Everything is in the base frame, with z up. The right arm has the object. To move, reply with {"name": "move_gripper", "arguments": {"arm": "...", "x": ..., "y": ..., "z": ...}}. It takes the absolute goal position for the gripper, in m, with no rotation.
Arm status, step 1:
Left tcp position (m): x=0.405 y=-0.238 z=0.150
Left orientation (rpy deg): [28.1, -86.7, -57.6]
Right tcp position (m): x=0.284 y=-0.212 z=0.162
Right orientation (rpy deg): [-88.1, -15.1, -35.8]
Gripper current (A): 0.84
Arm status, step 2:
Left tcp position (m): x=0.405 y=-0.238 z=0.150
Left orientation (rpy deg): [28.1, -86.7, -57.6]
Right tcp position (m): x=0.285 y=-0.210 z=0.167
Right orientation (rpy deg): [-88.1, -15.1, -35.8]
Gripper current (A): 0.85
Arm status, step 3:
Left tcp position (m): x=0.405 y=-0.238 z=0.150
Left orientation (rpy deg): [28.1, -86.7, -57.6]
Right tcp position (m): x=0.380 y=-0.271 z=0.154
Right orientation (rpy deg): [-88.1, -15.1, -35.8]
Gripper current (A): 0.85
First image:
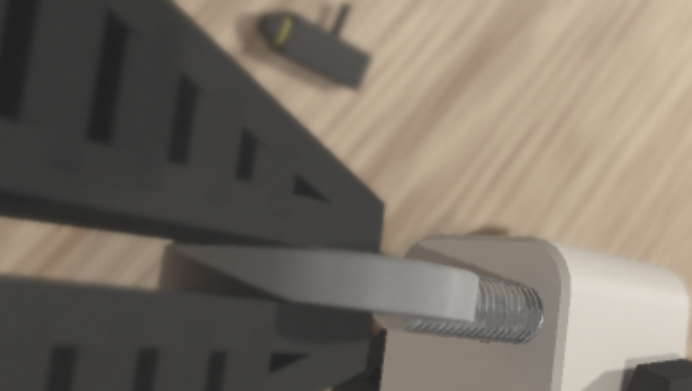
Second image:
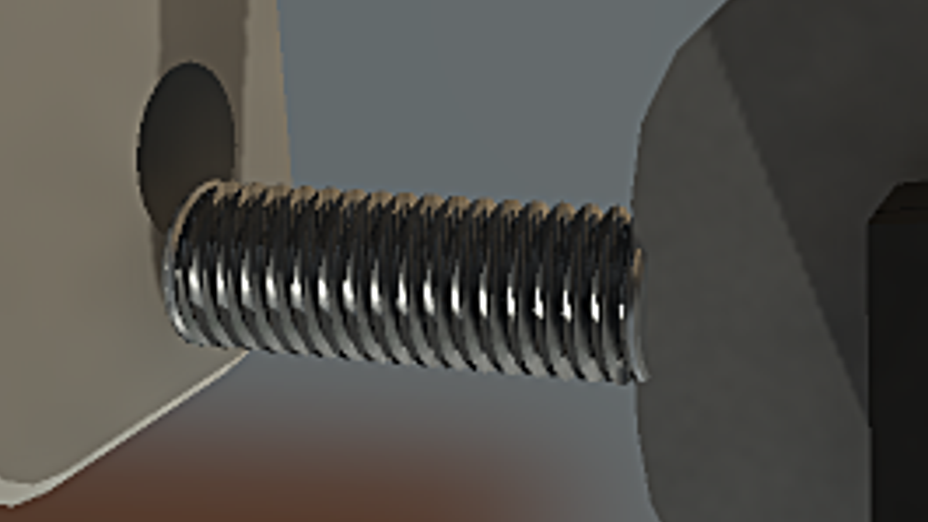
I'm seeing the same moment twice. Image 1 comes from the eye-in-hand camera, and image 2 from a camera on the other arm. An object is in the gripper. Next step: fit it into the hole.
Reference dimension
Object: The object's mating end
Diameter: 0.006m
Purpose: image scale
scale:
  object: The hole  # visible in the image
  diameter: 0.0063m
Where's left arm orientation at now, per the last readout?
[28.1, -86.7, -57.6]
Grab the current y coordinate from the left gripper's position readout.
-0.238
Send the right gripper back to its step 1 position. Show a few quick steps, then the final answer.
Now at x=0.380 y=-0.271 z=0.154
Move by x=-0.096 y=0.059 z=0.008
x: 0.380 - 0.096 = 0.284
y: -0.271 + 0.059 = -0.212
z: 0.154 + 0.008 = 0.162
=> {"name": "move_gripper", "arguments": {"arm": "right", "x": 0.284, "y": -0.212, "z": 0.162}}
